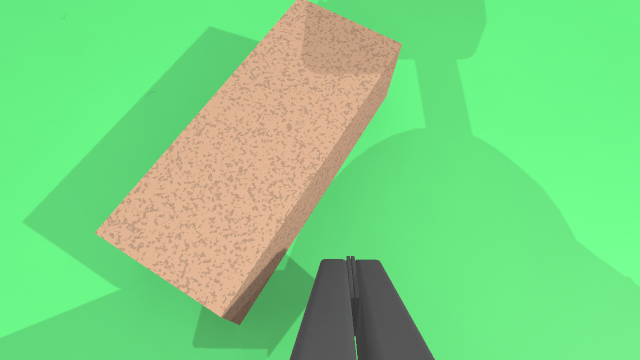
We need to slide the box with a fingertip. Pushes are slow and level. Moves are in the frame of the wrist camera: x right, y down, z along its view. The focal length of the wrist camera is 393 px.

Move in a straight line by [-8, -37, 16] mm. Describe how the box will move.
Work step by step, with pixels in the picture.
The push goes from [348, 274] to [317, 140].
In the picture, it goes mostly up.
The center of mass is at [271, 150].
The push's line passes right of the center of mass.
Pushing up, right of the center of mass, turns it counterclockwise.
Answer: It slides, and turns counterclockwise by about 10° (seen from above).

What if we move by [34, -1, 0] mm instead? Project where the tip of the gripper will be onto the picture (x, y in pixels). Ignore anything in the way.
[480, 271]
